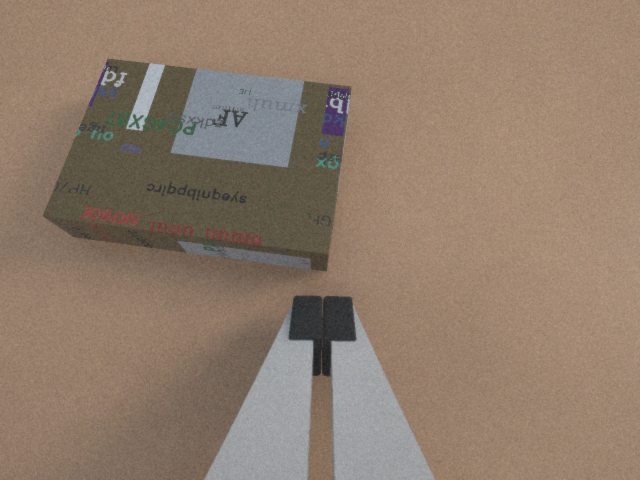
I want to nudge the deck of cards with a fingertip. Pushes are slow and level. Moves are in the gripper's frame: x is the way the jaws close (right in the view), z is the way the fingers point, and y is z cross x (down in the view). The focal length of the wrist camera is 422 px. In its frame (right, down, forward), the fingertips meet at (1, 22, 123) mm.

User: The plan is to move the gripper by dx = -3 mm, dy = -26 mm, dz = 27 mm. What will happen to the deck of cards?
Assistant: It slides, and turns counterclockwise by about 25° (seen from above).
